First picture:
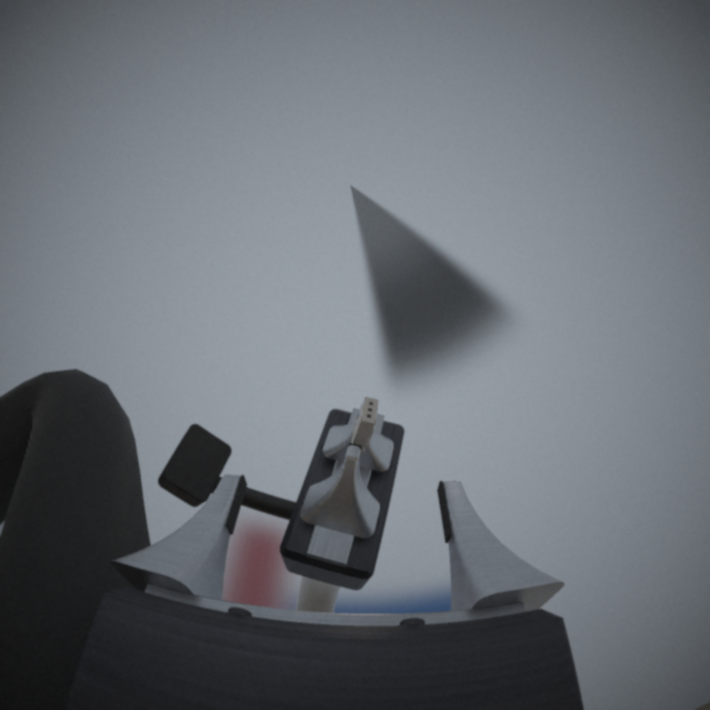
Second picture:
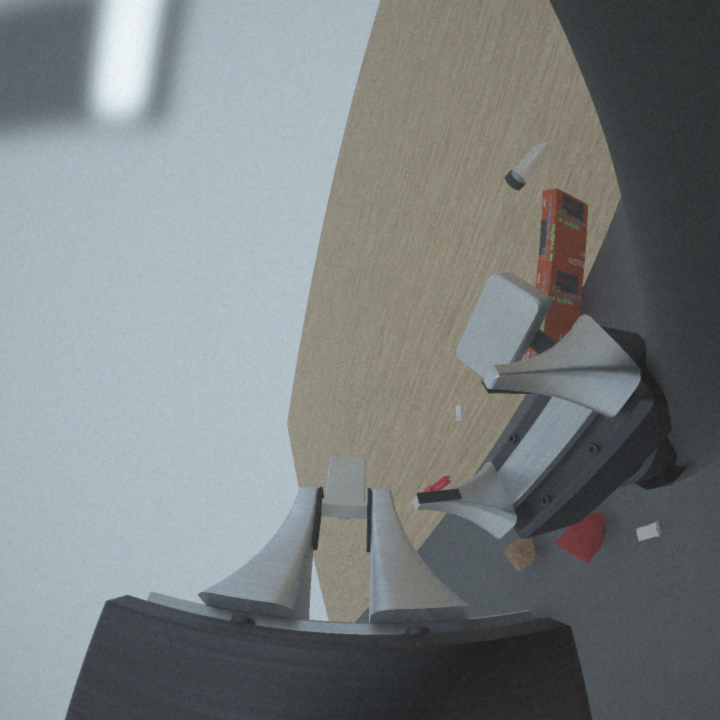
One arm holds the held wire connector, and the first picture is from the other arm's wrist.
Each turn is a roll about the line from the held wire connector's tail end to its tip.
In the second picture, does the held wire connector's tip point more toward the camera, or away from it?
away

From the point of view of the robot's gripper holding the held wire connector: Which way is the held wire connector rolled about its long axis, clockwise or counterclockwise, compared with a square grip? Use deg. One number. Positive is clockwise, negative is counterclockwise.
5

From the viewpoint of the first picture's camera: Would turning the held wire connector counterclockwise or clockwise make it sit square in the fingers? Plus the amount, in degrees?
clockwise, 5 degrees

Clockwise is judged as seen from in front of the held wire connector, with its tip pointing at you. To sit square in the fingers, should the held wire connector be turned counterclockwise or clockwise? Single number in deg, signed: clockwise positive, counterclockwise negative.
5
